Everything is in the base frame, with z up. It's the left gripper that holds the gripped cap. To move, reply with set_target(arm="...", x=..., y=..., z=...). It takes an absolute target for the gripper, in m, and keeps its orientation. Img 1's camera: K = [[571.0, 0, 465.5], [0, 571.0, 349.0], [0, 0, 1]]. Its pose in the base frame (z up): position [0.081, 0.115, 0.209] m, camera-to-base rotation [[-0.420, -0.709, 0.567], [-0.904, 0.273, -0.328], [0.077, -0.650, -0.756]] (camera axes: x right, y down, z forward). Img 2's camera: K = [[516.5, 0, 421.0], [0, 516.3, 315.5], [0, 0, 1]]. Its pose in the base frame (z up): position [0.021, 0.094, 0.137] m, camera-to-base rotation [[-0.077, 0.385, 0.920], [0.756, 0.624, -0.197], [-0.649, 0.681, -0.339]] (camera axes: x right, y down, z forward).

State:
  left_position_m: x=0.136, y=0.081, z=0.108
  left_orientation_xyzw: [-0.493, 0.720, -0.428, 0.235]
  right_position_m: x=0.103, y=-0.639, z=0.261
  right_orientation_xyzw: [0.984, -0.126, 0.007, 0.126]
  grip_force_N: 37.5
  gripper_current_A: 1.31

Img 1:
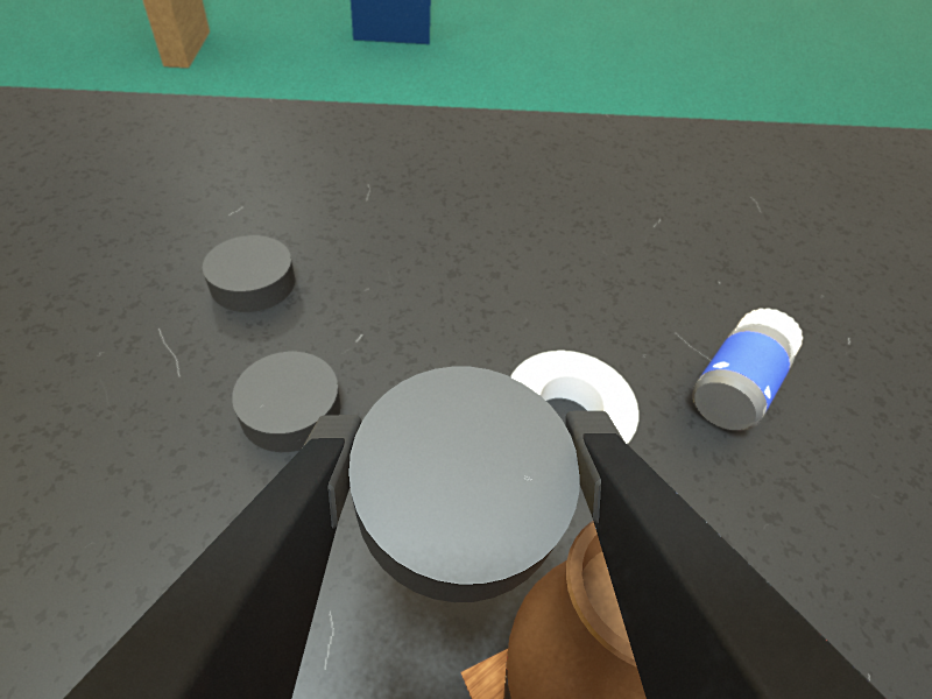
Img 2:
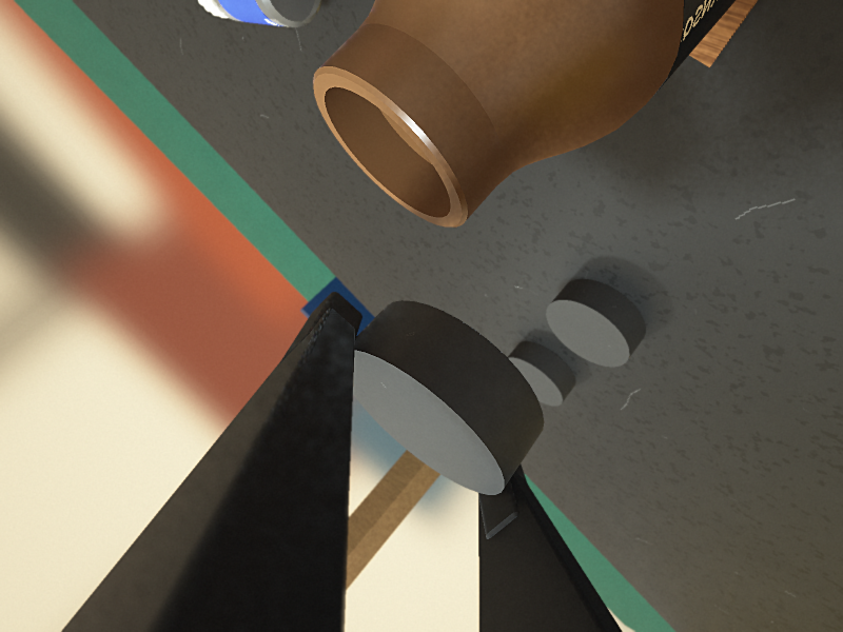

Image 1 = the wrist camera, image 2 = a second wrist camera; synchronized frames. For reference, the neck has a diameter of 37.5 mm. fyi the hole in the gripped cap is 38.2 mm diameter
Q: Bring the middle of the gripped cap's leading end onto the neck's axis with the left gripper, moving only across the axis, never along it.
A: set_target(arm="left", x=0.111, y=0.047, z=0.113)
